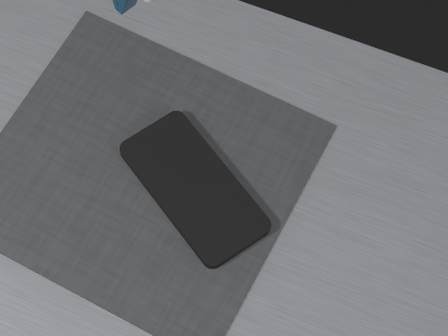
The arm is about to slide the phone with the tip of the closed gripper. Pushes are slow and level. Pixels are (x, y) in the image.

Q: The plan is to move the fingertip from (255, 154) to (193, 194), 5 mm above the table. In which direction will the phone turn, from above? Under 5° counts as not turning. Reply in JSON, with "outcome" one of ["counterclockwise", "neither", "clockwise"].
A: {"outcome": "clockwise"}
